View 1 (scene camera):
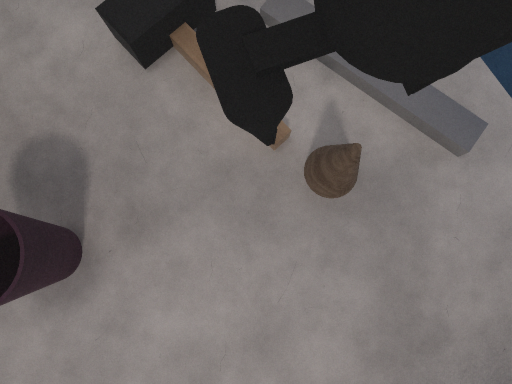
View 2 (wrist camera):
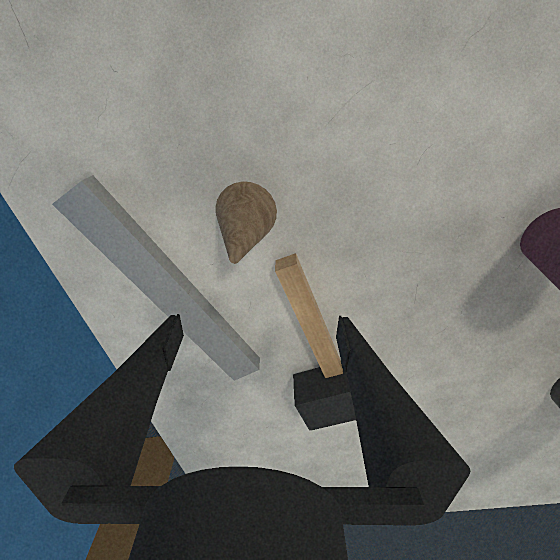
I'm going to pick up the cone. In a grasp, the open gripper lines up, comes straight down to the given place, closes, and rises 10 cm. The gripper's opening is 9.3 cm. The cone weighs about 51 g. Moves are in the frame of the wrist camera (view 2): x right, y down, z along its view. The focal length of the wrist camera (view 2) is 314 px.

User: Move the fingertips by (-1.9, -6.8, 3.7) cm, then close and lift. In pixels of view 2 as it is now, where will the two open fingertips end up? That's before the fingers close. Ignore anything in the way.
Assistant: (172, 222) and (301, 223)

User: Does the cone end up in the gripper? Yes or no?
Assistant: No

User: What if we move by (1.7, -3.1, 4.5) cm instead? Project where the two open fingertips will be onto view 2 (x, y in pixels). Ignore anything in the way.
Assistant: (223, 273) and (348, 275)

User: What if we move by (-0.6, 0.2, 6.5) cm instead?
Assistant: (199, 315) and (314, 316)
